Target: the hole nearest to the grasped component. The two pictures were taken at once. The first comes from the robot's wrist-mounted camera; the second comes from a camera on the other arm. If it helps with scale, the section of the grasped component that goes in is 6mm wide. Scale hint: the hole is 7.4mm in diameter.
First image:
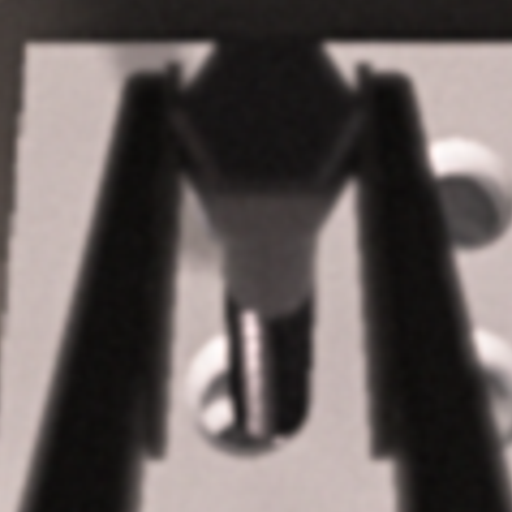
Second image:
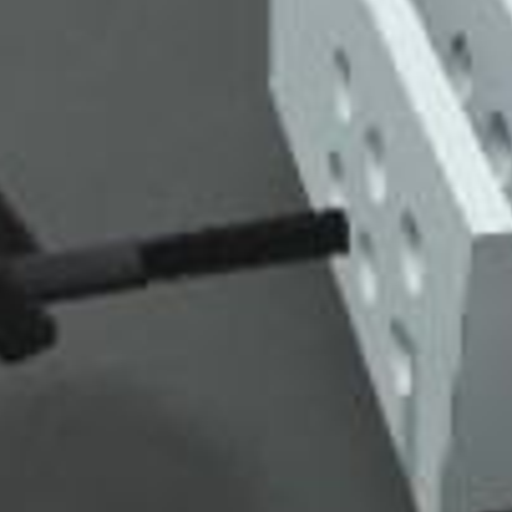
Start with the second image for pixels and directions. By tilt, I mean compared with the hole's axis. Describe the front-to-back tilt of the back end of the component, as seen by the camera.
Leaning away from the camera

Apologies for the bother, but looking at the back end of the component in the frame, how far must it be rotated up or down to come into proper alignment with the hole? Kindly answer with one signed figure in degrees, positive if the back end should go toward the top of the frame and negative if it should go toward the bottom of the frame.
+2°

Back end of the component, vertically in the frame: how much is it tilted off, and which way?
2°, down

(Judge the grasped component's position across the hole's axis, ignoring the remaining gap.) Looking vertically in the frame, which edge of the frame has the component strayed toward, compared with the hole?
The top edge

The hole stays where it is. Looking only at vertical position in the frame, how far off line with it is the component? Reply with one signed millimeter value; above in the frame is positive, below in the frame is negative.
+3.4 mm
